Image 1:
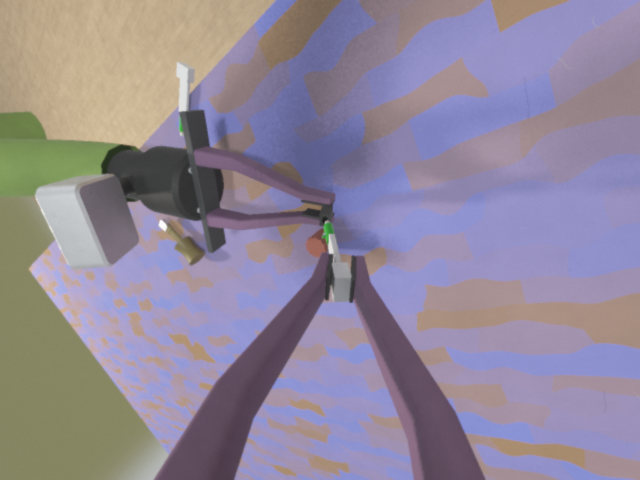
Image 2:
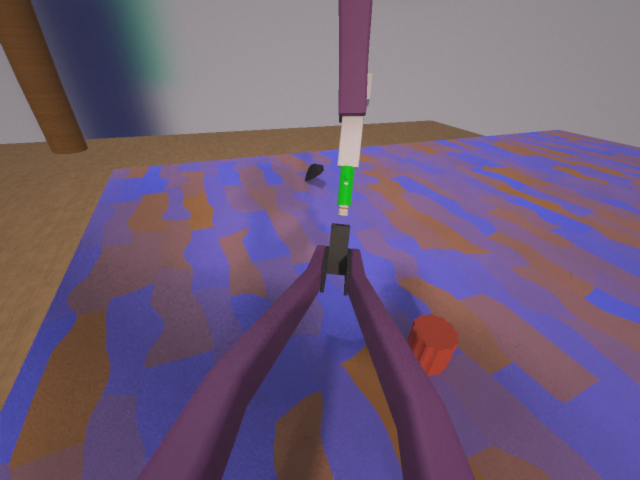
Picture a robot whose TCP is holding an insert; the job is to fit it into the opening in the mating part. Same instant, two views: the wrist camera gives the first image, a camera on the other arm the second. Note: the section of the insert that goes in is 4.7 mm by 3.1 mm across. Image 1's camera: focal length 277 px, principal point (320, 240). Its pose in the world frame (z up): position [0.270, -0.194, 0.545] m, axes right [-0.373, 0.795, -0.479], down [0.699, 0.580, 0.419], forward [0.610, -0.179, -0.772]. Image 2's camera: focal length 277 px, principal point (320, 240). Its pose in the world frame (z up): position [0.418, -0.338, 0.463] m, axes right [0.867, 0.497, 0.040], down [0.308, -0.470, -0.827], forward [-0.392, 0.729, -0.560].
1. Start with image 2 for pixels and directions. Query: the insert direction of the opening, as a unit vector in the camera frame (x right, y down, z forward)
[-0.09, 0.97, 0.21]
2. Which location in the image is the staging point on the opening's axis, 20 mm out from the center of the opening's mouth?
(345, 182)
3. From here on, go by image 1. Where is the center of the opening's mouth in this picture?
(325, 220)
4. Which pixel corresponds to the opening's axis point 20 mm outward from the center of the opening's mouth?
(321, 234)
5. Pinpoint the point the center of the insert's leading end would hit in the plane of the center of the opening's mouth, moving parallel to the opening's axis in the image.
(328, 220)
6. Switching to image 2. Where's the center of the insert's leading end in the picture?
(342, 215)
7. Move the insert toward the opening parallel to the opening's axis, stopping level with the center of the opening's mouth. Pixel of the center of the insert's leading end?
(341, 224)
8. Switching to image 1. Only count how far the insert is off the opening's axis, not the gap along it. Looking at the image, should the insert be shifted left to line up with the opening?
Yes
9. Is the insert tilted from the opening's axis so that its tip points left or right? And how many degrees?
left, 10.7 deg
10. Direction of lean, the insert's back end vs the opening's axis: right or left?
right
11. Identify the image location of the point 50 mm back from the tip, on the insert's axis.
(337, 268)
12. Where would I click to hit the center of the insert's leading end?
(327, 223)
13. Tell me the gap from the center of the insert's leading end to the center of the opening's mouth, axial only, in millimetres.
4 mm
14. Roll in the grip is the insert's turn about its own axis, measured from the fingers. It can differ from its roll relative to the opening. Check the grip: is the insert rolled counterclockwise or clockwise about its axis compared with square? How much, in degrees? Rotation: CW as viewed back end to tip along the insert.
Hard to tell from this view: somewhere between 17.0 deg clockwise and 16.0 deg counterclockwise. A closer look or another angle would help.
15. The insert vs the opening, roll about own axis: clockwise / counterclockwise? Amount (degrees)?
Unclear from this view: probably between 29.0 deg clockwise and 5.0 deg counterclockwise. A closer look or another angle would help.
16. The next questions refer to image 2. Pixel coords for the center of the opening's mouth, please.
(340, 225)
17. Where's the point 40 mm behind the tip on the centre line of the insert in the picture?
(351, 133)
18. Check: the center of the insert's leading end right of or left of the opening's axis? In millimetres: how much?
0 mm
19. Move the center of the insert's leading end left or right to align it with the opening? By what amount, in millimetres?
0 mm
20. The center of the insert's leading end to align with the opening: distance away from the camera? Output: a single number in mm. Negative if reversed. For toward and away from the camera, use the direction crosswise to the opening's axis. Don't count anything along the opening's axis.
-2
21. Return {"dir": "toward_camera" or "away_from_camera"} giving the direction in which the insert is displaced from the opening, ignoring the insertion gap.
{"dir": "away_from_camera"}
